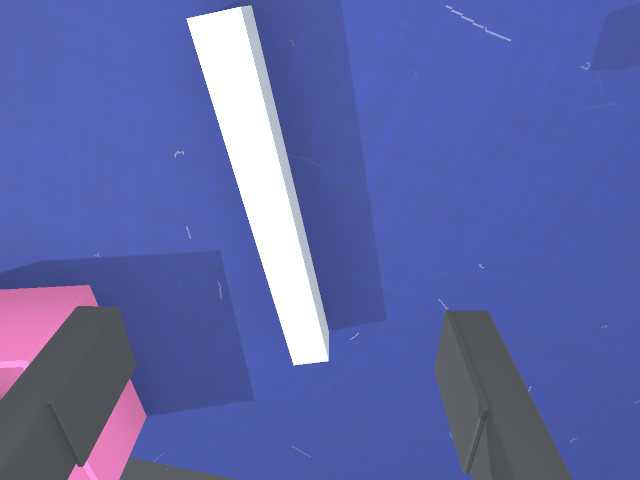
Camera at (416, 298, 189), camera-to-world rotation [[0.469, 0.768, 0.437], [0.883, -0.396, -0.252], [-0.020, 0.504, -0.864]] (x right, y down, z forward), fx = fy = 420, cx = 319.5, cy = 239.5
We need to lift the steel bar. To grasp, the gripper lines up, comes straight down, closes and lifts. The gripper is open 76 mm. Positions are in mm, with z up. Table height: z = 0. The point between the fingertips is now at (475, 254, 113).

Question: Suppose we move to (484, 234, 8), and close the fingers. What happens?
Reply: It's held firmly, and lifts cleanly.
